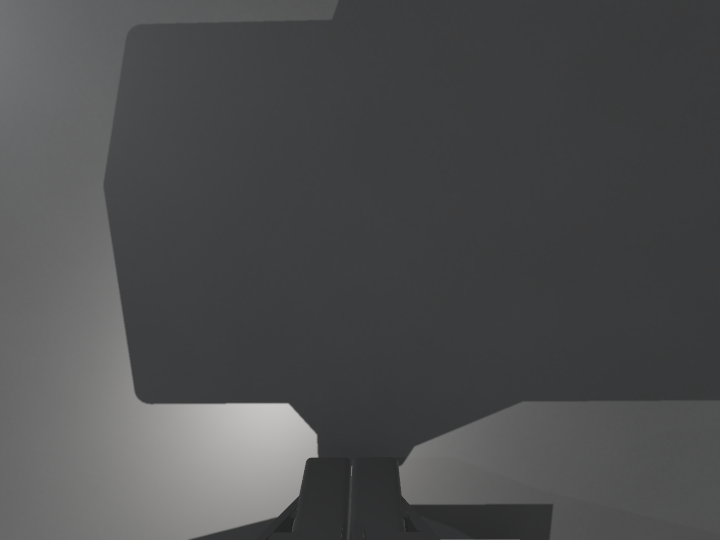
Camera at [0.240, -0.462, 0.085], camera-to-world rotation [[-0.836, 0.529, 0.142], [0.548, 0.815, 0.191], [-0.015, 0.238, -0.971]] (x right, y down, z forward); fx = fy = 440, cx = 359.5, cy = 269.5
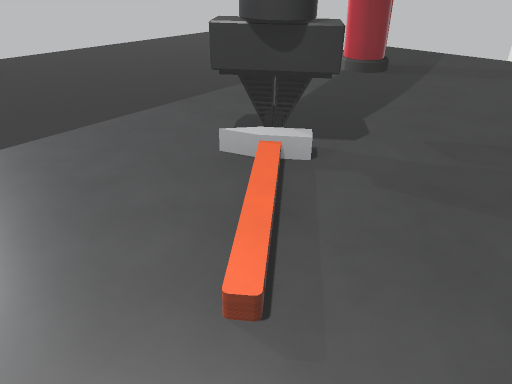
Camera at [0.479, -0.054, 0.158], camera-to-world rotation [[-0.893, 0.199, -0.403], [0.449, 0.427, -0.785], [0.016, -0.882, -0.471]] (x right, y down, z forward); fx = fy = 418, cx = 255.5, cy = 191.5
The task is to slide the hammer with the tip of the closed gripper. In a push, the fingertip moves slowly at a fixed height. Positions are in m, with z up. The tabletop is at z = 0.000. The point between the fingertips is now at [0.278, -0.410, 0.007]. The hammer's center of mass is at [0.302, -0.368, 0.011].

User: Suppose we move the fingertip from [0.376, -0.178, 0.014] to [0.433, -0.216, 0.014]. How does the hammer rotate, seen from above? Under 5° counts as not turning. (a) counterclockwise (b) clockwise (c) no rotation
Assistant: b
